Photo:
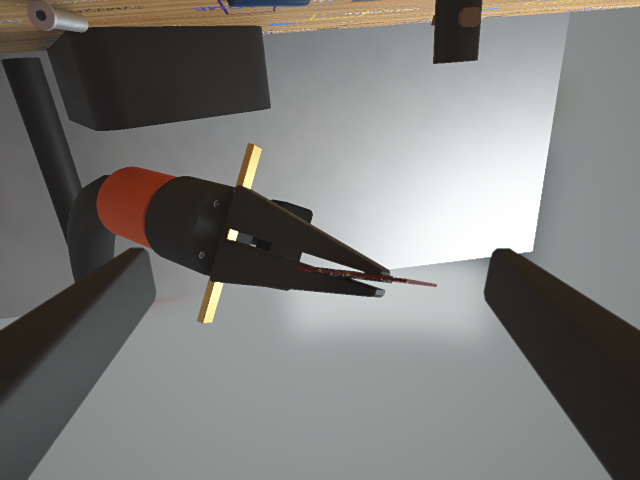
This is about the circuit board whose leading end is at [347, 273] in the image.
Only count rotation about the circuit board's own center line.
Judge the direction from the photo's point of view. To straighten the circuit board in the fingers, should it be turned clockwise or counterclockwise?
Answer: clockwise
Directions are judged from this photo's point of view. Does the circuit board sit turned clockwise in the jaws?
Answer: no
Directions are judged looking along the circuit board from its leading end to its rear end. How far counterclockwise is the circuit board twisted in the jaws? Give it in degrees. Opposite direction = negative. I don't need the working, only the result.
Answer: 10
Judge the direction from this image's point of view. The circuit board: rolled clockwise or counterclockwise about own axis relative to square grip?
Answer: counterclockwise
